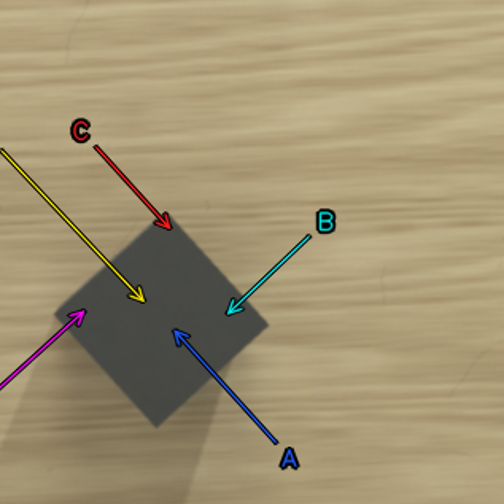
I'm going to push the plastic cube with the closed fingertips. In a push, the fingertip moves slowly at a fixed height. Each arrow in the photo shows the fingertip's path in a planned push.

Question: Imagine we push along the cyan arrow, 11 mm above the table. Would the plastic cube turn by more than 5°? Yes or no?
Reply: Yes
